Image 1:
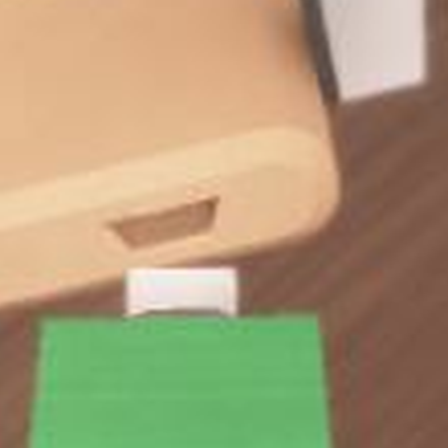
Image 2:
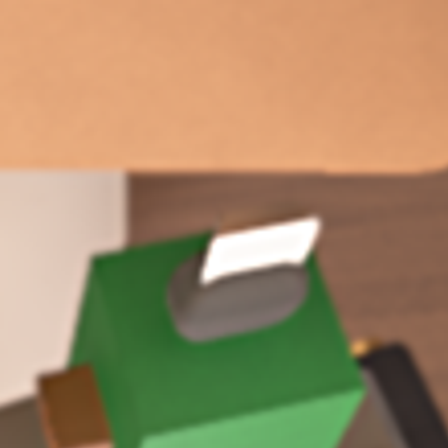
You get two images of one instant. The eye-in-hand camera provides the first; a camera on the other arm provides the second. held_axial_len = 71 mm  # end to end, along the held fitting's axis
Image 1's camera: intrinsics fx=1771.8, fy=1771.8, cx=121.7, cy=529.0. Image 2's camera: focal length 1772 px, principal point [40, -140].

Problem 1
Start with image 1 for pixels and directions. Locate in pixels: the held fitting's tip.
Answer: [182, 279]
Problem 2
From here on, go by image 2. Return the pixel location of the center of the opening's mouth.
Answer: [263, 113]
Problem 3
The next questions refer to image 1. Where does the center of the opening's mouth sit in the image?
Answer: [166, 229]
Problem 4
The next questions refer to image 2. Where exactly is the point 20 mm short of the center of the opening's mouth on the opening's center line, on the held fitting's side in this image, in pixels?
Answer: [229, 240]
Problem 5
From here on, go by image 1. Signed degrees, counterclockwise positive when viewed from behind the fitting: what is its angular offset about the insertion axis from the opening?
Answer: -13.2
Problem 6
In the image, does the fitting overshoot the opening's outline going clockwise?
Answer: Yes.
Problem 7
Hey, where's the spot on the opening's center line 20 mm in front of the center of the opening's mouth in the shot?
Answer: [173, 354]
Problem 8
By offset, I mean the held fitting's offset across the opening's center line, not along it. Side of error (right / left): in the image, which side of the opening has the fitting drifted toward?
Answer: Right
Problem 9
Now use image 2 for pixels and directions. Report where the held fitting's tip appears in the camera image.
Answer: [263, 217]
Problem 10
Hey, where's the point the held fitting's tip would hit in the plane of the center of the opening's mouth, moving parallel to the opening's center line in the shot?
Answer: [286, 136]
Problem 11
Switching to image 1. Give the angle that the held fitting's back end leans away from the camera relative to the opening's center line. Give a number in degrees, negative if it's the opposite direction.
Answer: +0.5
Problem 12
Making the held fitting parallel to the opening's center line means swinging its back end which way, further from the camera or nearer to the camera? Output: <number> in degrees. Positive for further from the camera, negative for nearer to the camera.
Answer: -0.5
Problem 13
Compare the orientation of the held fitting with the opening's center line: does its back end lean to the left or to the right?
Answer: Left
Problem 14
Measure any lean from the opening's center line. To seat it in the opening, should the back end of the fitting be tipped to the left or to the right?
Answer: right
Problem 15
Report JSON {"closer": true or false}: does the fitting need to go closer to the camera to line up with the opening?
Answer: {"closer": false}
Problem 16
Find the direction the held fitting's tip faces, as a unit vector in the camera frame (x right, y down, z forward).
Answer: [0.03, -0.66, 0.75]
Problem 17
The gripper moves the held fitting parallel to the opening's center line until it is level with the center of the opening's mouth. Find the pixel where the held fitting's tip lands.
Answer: [177, 206]
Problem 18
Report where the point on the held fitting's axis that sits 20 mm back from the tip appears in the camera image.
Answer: [181, 422]
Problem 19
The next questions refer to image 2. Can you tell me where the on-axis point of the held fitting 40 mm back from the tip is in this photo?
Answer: [189, 418]
